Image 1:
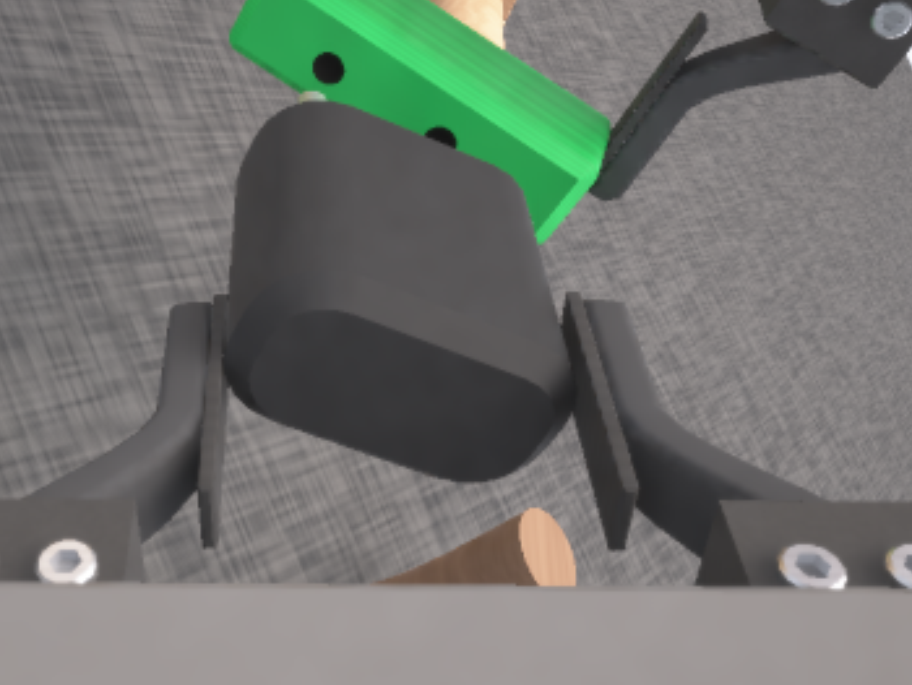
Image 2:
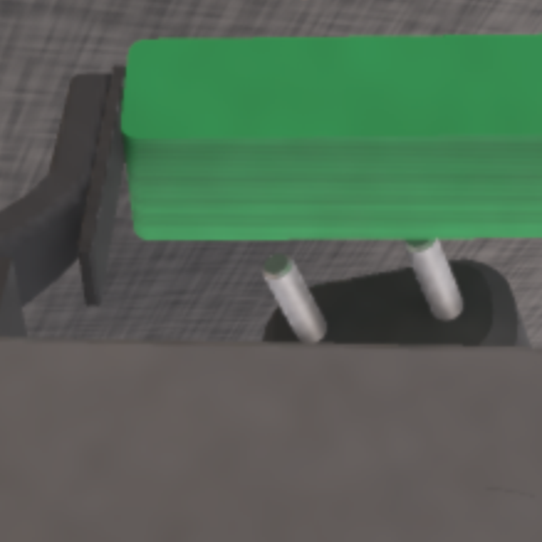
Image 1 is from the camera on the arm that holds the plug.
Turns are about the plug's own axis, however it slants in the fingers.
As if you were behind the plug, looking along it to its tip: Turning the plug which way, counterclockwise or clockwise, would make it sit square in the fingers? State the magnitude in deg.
Counterclockwise, 26°
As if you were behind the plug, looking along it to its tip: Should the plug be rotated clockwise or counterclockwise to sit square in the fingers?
Counterclockwise
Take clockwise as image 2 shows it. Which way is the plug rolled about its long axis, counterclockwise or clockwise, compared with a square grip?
Counterclockwise
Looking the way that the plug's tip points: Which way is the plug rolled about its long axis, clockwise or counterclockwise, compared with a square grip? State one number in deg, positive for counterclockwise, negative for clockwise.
-26
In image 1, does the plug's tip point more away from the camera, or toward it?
Away
